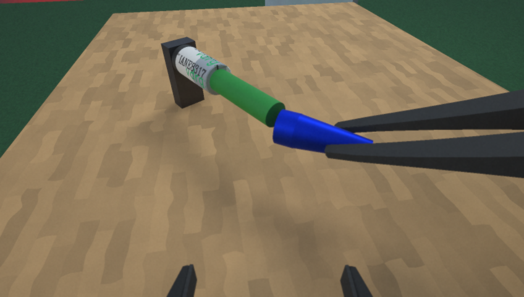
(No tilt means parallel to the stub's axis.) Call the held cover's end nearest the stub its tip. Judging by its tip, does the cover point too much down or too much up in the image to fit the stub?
down

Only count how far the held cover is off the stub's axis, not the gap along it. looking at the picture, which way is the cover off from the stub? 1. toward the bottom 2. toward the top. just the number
1

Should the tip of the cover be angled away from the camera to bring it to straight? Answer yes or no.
yes
